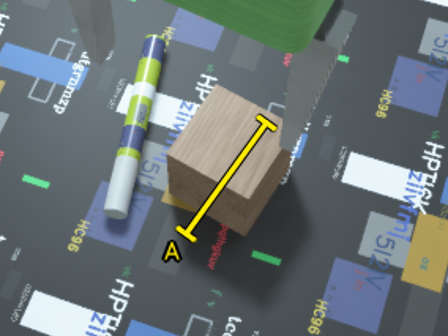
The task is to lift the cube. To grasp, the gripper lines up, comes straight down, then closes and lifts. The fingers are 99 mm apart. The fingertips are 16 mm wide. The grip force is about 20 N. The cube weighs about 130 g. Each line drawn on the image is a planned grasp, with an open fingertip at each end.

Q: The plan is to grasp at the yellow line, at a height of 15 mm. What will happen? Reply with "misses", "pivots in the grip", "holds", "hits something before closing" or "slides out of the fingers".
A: holds
